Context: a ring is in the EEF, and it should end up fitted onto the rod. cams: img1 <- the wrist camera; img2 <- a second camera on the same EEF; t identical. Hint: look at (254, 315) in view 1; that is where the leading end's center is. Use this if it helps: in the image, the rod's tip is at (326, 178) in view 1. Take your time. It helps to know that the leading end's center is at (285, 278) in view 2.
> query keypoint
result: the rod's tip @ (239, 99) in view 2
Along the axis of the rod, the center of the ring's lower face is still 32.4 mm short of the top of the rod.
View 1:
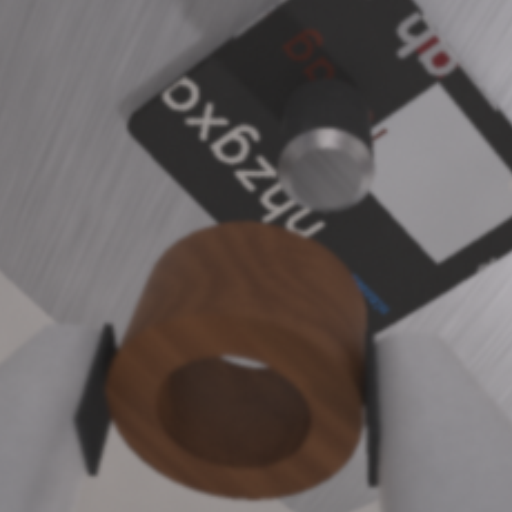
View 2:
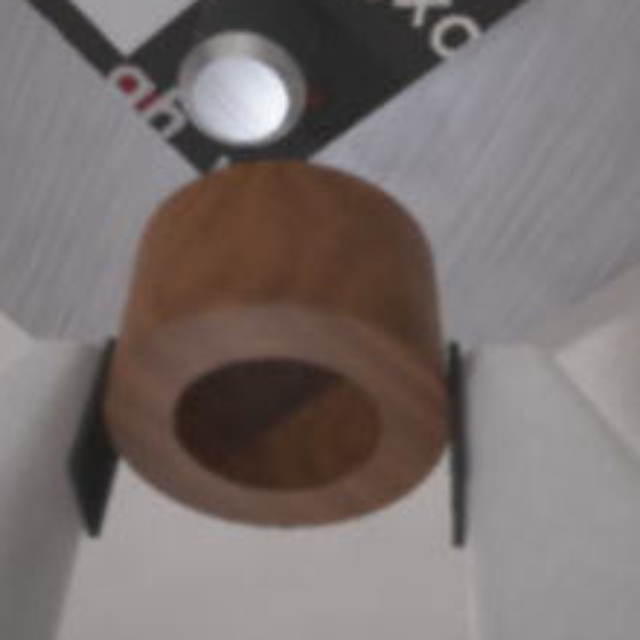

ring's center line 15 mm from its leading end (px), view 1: (236, 399)
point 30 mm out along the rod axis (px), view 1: (324, 306)
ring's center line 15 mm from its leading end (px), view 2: (278, 403)
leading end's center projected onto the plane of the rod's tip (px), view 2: (311, 101)
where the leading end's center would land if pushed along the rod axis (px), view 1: (271, 176)

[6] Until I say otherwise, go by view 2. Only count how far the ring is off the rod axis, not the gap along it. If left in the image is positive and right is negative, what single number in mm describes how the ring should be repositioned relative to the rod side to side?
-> +8.0 mm

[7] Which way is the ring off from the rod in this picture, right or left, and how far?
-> Right, 8.0 mm

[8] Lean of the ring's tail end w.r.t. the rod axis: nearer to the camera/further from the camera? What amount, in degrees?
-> further, 3 degrees

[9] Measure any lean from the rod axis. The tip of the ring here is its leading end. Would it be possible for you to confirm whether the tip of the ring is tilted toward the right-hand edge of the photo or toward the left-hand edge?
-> It is tilted toward the left-hand edge.

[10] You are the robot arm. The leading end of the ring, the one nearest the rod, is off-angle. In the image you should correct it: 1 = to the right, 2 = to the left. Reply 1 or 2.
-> 1

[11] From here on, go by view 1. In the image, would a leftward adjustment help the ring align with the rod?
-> No

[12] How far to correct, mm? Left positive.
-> -8.2 mm
